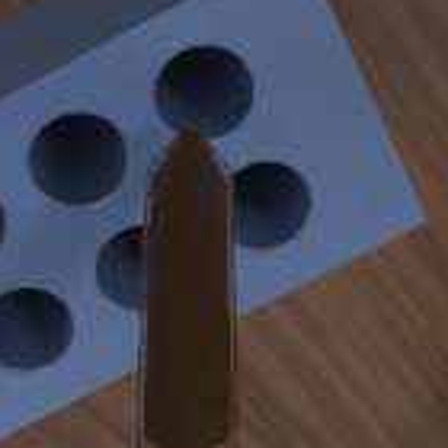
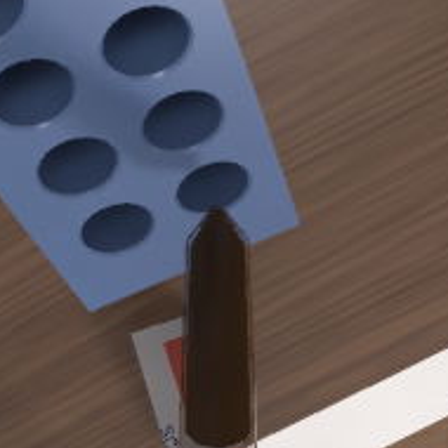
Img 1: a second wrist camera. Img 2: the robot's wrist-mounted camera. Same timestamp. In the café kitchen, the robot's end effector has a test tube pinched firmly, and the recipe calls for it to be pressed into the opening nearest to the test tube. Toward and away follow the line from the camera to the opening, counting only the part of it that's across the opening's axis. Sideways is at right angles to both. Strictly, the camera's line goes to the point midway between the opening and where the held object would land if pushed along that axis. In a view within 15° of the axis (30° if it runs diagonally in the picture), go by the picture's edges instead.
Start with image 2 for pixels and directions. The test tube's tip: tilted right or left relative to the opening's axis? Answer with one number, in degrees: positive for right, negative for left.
13
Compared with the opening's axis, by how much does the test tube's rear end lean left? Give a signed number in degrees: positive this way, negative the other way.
13
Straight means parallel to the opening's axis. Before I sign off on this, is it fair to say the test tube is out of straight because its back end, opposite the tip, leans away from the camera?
No
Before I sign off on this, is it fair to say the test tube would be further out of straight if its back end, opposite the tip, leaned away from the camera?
No
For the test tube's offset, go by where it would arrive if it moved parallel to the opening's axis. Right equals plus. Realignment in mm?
1 mm
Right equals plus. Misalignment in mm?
-1 mm
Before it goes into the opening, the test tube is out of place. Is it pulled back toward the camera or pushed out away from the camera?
Pulled back
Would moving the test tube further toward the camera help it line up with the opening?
No
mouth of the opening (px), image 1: [204, 94]
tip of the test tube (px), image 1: [189, 132]
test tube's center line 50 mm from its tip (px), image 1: [187, 417]
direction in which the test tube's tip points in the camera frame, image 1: [0.00, -0.77, 0.64]
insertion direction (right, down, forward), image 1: [-0.15, -0.52, 0.84]
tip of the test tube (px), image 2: [217, 211]
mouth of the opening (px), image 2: [213, 189]
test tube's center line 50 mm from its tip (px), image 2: [217, 421]
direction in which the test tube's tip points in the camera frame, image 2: [0.00, -0.77, 0.64]
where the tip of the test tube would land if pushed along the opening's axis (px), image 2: [204, 178]
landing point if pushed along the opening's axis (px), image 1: [181, 112]
